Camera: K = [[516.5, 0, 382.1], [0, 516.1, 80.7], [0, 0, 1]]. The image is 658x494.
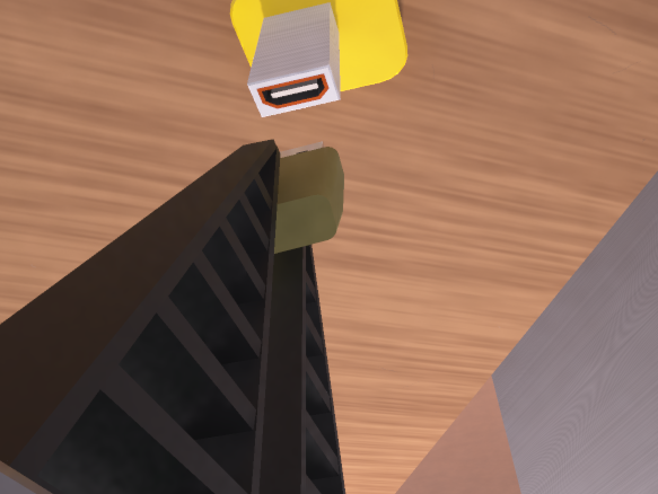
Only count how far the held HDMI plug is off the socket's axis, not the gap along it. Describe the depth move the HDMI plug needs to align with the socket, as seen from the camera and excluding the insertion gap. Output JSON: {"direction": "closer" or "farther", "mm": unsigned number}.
{"direction": "closer", "mm": 1.2}

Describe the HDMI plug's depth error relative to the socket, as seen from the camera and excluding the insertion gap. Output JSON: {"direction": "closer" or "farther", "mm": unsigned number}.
{"direction": "farther", "mm": 1.2}

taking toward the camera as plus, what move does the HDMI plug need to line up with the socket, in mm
+1.2 mm

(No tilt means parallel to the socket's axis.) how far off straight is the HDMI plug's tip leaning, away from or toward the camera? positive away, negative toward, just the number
+21°

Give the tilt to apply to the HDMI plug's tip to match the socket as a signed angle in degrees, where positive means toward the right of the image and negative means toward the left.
-5°

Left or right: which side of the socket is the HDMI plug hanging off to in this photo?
right

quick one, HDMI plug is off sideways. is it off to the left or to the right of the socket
to the right
